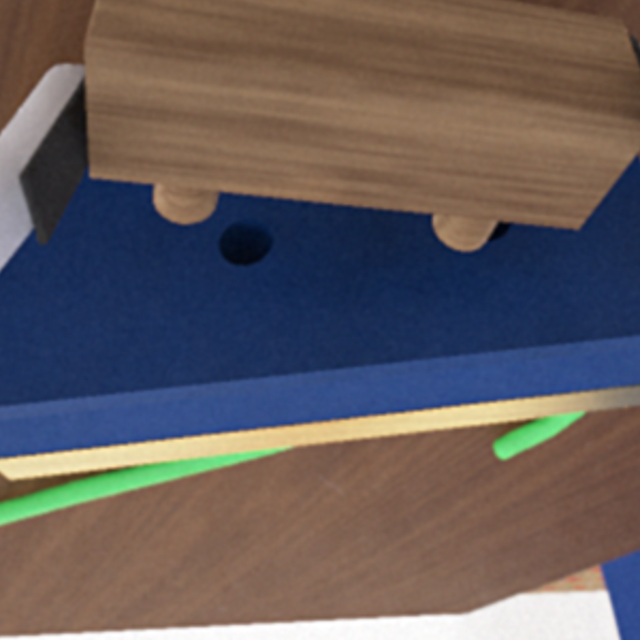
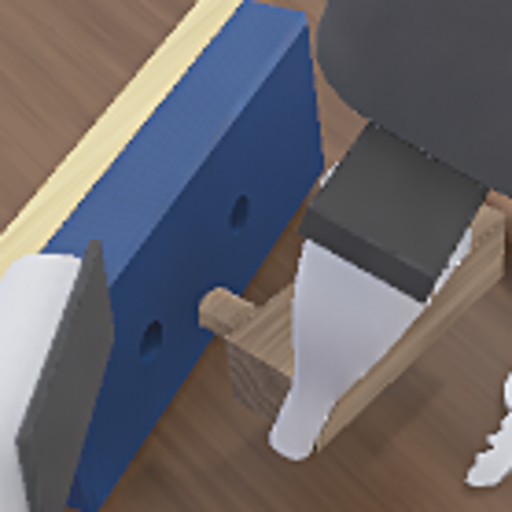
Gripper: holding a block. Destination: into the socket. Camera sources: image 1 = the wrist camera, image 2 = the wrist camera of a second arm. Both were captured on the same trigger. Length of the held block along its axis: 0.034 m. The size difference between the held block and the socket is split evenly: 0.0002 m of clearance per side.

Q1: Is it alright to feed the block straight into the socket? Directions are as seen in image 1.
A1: Not yet. Swing the block's tail end 15° left, pivoting on its leading end. Turn it 4° counterclockwise, as seen from its tail end. Move the block 5.4 mm right and 6.9 mm away from the camera. Then slide it straight in.
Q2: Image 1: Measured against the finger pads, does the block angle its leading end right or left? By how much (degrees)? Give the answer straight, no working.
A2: left, 15°
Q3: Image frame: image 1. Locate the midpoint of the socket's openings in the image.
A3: [366, 229]
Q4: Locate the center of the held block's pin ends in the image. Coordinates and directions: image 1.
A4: [327, 214]
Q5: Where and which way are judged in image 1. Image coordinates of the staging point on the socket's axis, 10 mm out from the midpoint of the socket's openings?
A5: [364, 193]
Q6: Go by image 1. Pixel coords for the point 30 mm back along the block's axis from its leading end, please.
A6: [381, 57]
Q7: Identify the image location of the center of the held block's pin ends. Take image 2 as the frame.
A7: [275, 252]
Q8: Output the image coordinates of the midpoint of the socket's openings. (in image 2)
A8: [197, 276]
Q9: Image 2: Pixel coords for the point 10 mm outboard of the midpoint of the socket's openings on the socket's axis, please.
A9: [241, 289]
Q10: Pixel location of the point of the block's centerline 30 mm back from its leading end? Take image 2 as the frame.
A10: [397, 318]
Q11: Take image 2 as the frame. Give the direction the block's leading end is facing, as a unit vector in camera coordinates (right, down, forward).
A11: [-0.79, -0.45, 0.42]
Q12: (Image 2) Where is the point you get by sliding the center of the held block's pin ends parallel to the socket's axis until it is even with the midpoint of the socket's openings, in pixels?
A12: [204, 233]
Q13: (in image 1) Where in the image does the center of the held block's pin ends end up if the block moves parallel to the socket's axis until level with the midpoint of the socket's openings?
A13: [334, 272]
